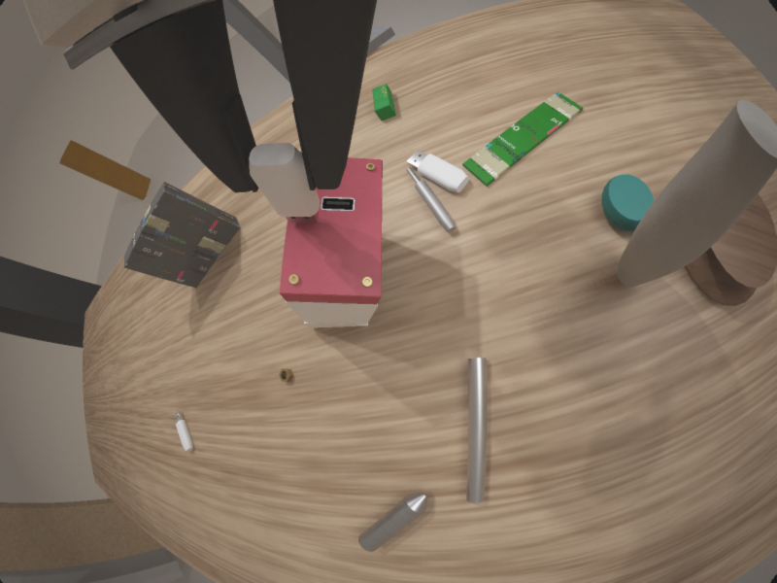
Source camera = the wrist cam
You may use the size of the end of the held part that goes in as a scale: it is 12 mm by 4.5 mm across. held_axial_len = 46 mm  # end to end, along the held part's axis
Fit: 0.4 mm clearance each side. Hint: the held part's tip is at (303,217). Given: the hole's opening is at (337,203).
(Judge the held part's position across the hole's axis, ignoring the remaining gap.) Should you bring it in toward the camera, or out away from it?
Out away from it
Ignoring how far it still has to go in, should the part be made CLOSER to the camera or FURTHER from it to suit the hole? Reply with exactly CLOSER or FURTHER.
FURTHER
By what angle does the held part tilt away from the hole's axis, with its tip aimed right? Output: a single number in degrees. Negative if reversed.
5
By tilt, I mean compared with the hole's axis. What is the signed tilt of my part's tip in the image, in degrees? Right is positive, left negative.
5°
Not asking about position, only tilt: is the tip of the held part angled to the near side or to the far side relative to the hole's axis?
Far side
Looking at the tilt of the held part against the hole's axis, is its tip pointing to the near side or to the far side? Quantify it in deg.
4° to the far side
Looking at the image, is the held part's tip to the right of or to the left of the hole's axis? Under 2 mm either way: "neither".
Left
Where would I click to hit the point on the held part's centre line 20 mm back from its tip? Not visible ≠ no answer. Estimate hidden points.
(292,196)
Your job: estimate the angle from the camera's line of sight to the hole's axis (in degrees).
30
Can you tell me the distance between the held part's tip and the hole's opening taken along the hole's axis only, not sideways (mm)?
2.3
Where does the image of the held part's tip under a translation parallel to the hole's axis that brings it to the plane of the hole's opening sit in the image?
(304,220)
